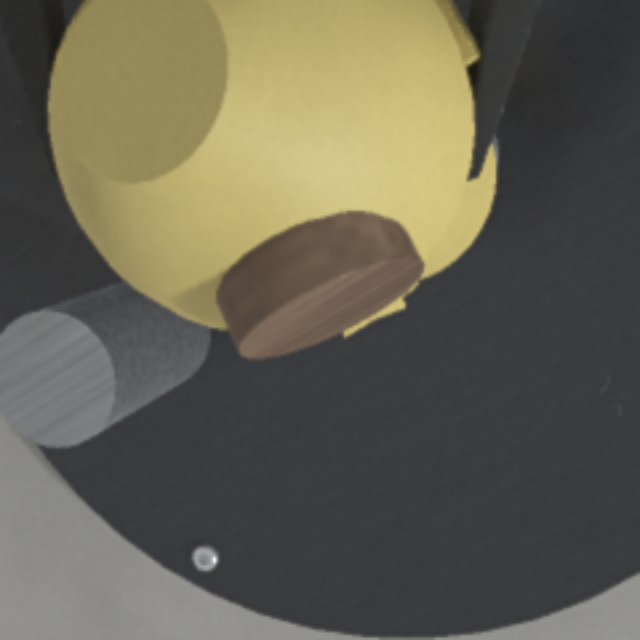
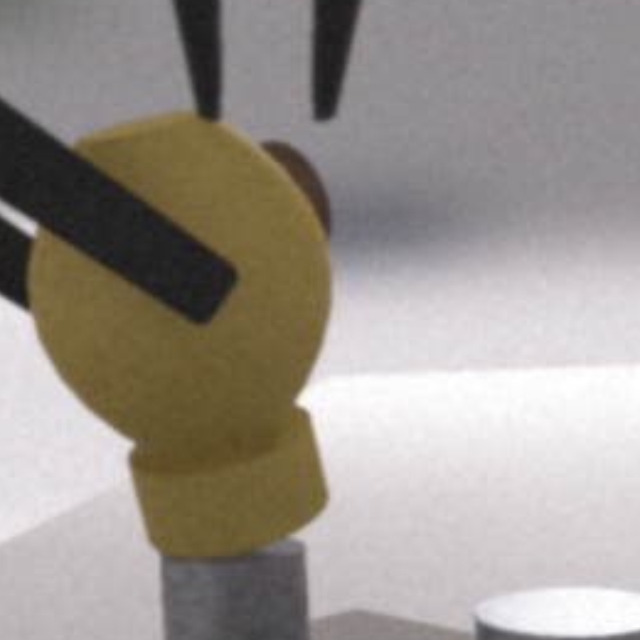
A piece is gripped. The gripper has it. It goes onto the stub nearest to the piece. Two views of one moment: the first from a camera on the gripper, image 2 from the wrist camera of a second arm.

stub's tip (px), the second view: [232, 548]
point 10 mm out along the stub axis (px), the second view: [229, 487]

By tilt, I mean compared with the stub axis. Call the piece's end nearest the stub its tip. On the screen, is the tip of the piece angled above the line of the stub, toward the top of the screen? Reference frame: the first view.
No
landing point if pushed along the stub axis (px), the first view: [401, 177]
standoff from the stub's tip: 4.9 mm
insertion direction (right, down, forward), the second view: [0.05, 1.00, -0.02]
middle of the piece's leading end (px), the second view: [238, 515]
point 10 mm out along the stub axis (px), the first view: [370, 170]
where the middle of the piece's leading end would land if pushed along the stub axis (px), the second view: [240, 544]
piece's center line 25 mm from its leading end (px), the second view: [204, 376]
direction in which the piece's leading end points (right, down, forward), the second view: [0.22, 0.95, 0.21]

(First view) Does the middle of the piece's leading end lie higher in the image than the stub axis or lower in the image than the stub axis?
lower

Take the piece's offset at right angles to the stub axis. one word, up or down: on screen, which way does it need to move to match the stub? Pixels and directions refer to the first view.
up

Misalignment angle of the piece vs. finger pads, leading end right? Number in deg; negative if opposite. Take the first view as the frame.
28.4
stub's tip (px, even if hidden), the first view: [384, 167]

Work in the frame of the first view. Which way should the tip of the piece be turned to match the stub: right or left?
Left

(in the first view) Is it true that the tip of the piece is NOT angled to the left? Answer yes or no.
yes
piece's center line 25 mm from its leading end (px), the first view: [322, 151]
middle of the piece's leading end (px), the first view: [395, 179]

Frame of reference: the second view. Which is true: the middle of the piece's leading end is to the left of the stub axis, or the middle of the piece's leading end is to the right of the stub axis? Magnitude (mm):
1.3 mm right

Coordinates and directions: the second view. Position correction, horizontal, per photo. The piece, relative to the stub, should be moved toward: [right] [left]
Left
